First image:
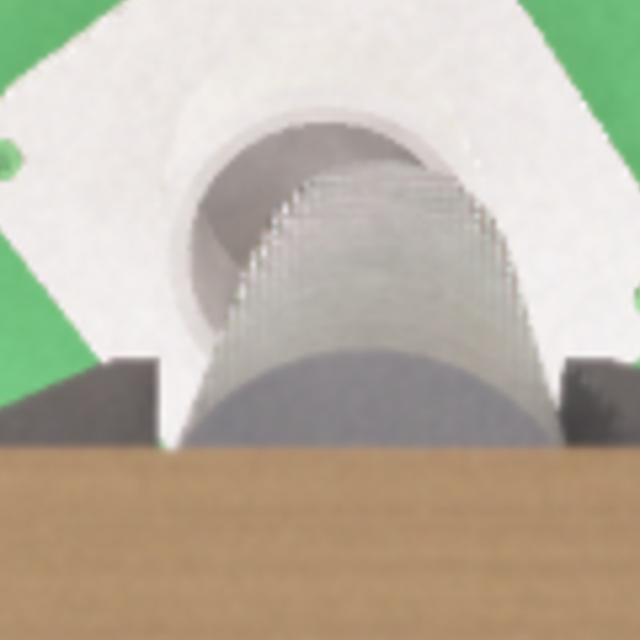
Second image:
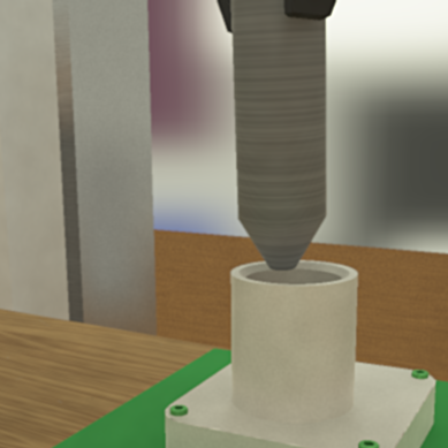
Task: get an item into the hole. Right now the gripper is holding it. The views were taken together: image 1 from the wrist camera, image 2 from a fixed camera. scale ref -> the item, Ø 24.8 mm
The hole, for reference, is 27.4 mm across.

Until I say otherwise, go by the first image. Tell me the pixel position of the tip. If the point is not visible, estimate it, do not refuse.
[382, 264]
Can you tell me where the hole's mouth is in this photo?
[323, 262]
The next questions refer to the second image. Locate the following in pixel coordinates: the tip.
[282, 266]
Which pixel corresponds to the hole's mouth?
[293, 272]
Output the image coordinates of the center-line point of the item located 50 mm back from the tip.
[279, 89]
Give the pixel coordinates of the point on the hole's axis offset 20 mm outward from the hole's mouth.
[294, 201]
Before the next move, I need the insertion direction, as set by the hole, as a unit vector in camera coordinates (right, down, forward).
[0.02, 0.98, 0.21]
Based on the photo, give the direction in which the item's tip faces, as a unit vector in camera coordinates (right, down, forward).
[0.05, 0.96, 0.29]
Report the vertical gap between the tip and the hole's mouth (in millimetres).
0.5 mm
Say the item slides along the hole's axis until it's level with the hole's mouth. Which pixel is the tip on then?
[282, 268]
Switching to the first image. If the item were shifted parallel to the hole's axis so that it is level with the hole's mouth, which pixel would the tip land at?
[381, 262]
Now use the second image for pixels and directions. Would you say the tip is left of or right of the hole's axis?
Left
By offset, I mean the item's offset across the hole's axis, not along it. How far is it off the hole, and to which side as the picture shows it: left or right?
3.2 mm to the left
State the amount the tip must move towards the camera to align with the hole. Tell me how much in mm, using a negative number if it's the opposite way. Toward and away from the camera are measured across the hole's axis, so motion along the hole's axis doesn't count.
+4.8
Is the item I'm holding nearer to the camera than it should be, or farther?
It's farther than it should be.
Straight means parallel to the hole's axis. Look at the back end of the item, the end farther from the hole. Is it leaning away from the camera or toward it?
Toward it
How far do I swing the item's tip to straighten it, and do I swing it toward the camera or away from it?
5°, toward the camera
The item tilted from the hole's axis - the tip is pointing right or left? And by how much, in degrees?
Right, 1°
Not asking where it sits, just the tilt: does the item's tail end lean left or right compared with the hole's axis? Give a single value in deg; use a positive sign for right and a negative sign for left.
-1
